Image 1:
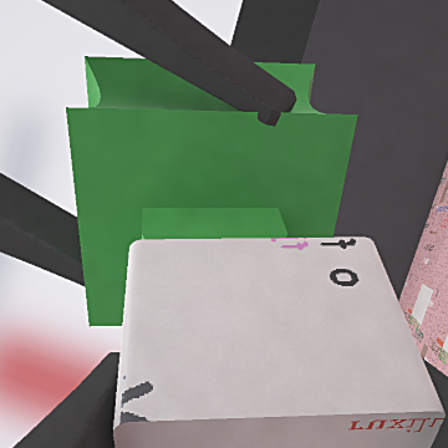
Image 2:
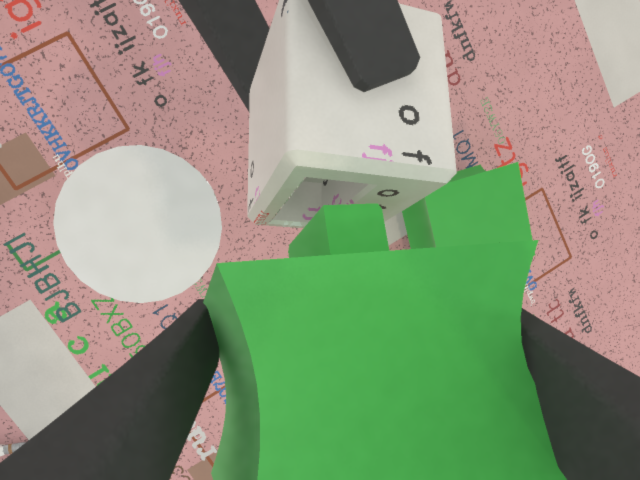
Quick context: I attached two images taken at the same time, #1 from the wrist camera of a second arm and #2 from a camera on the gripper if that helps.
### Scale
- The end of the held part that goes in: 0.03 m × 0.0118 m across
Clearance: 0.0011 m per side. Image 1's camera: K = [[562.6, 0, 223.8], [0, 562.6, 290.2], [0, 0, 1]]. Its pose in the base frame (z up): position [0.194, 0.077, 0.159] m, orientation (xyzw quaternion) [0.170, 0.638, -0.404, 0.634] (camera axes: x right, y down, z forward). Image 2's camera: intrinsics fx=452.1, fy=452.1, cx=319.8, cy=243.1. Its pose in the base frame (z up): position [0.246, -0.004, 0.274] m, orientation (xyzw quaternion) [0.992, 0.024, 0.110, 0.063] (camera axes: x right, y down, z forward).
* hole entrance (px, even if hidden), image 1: (256, 284)
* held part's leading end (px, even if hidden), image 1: (215, 262)
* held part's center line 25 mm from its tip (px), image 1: (205, 205)
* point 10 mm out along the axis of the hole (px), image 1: (251, 252)
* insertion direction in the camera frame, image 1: [0.07, 0.68, -0.73]
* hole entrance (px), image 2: (316, 206)
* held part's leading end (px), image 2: (328, 226)
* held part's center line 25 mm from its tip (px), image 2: (345, 341)
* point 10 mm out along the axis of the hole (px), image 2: (317, 247)
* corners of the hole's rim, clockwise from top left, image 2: (308, 179), (371, 186), (322, 226), (272, 223)
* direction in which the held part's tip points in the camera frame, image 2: [-0.14, -0.96, 0.23]
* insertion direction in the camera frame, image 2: [-0.02, -0.97, 0.24]
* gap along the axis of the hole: 7 mm
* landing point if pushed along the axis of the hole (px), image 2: (327, 195)
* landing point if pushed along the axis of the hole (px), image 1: (217, 285)
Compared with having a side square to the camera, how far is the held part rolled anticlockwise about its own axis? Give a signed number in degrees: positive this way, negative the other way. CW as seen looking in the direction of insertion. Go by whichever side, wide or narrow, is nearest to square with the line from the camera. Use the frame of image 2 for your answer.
-20
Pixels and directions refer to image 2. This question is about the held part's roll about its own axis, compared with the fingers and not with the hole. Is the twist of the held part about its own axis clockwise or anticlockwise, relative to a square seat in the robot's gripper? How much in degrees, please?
clockwise, 17 degrees
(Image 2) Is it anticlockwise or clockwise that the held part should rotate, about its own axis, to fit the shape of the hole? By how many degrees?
clockwise, 2 degrees
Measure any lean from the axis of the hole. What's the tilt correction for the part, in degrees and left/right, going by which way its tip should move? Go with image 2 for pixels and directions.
7° right
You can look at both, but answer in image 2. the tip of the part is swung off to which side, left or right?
left
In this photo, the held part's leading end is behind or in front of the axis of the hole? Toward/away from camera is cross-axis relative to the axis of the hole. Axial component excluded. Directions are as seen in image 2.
in front
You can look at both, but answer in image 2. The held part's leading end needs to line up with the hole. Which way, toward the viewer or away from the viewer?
away
